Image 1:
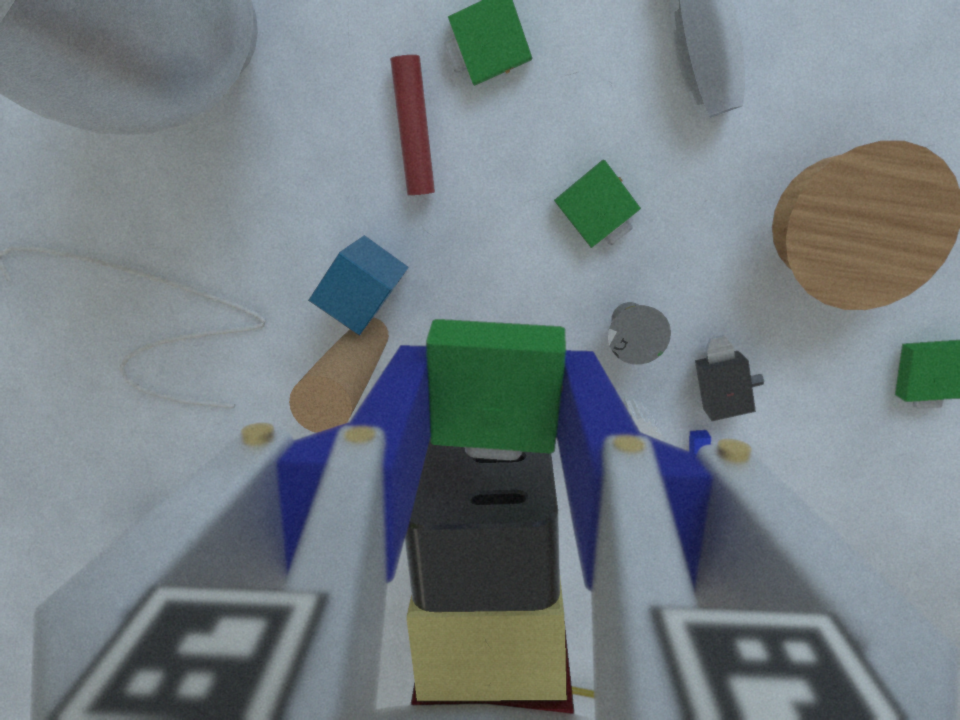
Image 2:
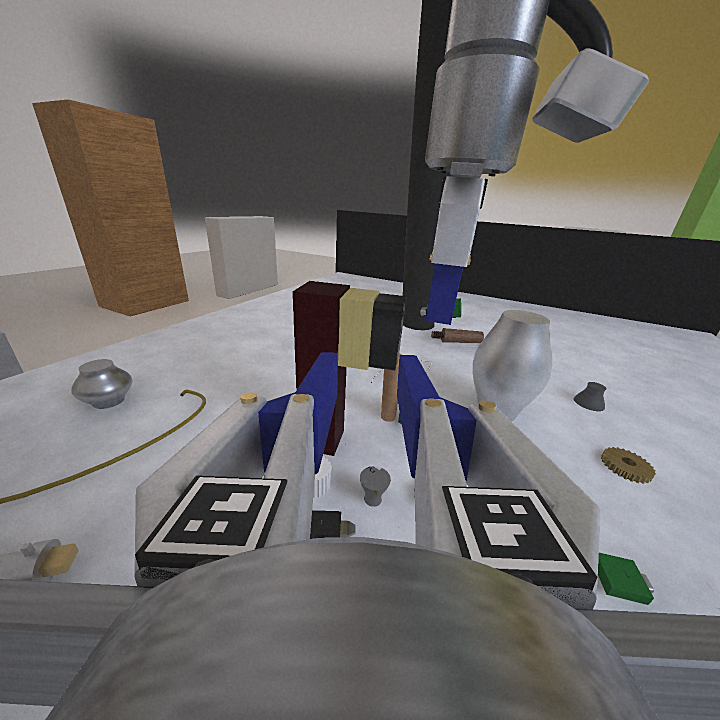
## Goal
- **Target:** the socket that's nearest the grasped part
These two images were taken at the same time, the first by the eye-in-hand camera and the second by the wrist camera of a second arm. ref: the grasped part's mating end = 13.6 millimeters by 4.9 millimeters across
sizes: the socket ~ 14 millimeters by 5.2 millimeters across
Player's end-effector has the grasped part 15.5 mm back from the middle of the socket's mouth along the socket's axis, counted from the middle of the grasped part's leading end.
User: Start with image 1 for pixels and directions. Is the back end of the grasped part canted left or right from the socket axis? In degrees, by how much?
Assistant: Right, 4.0°
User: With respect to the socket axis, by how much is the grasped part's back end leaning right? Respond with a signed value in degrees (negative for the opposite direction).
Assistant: 4.0
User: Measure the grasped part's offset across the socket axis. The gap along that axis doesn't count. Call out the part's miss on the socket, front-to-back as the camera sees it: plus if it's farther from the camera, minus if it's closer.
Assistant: -4.8 mm
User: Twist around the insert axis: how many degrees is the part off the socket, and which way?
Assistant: 3.1°, clockwise
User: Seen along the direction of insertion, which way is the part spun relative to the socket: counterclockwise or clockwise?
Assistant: It's spun clockwise.
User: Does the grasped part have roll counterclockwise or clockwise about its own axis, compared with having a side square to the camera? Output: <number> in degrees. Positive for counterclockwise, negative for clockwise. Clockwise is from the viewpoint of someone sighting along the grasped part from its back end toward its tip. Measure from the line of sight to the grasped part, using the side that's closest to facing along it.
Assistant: -3.3
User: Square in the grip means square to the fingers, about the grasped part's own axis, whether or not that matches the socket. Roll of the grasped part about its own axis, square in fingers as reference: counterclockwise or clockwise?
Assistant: Clockwise
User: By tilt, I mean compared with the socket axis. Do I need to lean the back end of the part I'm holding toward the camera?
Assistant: No.
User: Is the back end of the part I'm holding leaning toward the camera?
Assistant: Yes.
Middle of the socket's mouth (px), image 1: (497, 497)
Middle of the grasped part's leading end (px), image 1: (493, 452)
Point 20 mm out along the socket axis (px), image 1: (493, 426)
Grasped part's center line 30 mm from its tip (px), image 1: (496, 347)
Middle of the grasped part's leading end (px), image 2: (421, 311)
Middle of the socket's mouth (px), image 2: (403, 314)
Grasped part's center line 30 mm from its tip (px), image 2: (457, 307)
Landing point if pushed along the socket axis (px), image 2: (403, 309)
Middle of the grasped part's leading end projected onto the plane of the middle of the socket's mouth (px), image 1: (496, 507)
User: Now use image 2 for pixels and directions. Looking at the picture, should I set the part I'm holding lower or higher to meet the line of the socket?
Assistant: lower
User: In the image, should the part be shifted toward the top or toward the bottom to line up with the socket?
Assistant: Toward the bottom
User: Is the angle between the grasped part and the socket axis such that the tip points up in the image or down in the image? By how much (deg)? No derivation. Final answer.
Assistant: Down, 12.4°
